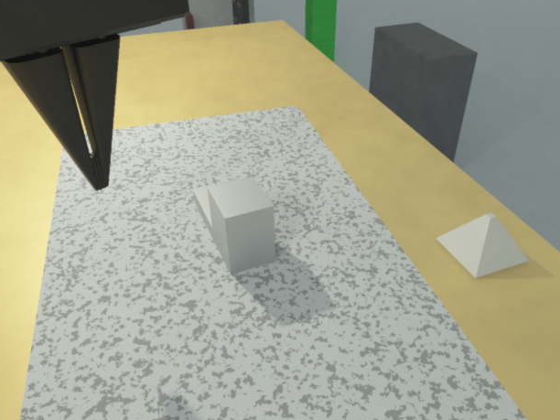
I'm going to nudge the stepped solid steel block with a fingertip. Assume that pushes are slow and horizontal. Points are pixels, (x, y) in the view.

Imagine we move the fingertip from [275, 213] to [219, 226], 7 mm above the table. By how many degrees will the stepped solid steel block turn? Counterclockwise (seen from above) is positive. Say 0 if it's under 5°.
49
